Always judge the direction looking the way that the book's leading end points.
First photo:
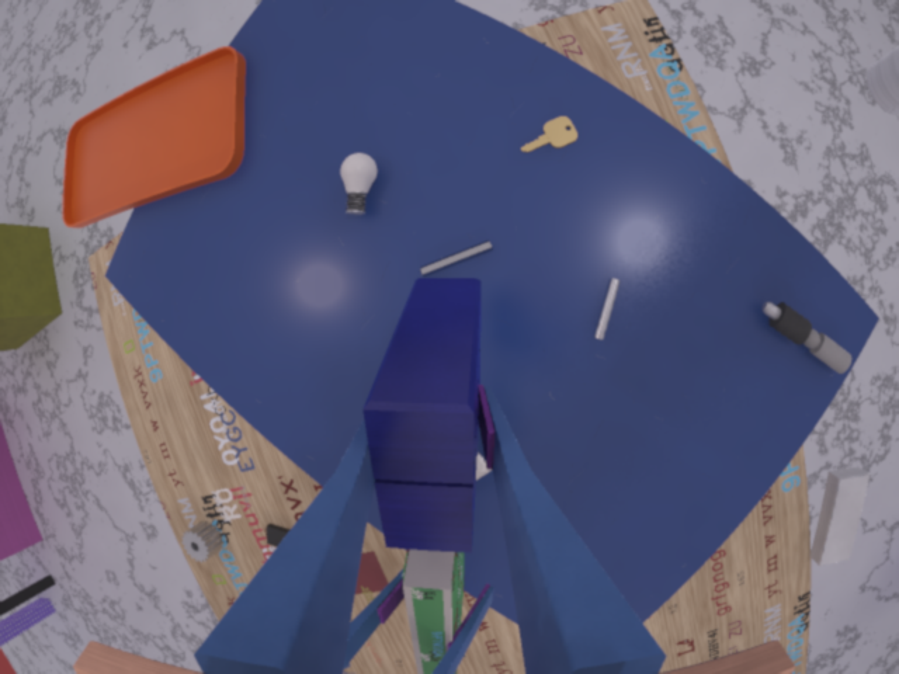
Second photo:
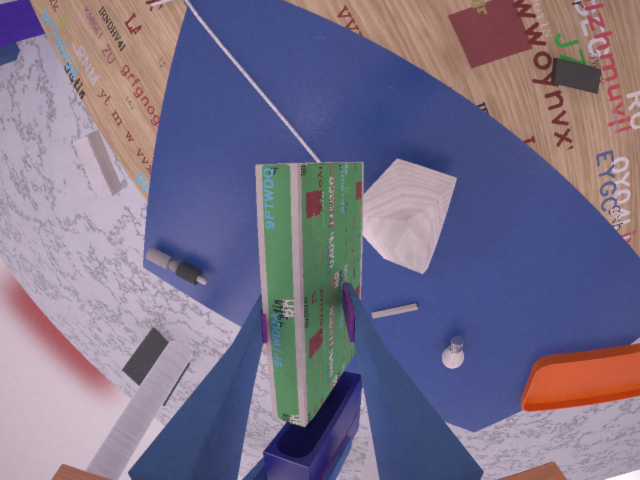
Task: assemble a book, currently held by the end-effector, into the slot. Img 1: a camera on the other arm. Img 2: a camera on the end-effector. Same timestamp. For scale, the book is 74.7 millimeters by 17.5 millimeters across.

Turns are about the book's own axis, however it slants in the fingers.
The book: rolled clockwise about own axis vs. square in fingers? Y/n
Yes
